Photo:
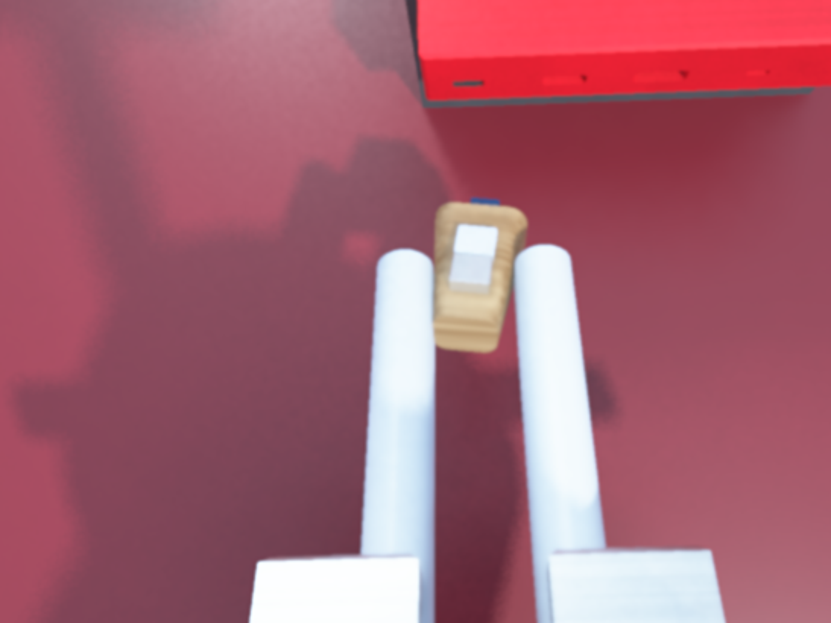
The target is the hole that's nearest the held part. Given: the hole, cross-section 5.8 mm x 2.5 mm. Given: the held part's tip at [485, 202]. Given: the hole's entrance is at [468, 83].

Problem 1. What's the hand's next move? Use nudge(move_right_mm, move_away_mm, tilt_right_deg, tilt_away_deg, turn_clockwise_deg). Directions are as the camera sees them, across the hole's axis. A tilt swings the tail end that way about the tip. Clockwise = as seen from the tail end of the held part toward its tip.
nudge(-2.3, -3.7, 7, 32, 0)
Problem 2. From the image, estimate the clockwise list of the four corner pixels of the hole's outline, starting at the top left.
[452, 81], [484, 80], [484, 85], [453, 87]
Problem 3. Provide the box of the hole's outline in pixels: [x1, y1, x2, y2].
[452, 80, 484, 87]
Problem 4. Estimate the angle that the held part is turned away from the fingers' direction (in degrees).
10.5 degrees
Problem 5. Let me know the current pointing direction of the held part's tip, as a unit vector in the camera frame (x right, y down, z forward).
[0.12, -0.71, 0.69]
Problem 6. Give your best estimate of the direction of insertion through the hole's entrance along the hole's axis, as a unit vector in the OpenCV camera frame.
[-0.03, -0.98, 0.22]
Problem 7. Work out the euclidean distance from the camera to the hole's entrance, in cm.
15.7 cm
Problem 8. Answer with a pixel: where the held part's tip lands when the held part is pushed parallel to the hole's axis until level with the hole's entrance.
[481, 91]
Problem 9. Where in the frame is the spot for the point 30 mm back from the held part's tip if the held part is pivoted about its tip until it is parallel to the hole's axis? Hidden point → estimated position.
[491, 365]
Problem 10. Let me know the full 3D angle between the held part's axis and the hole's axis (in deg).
32.7 degrees
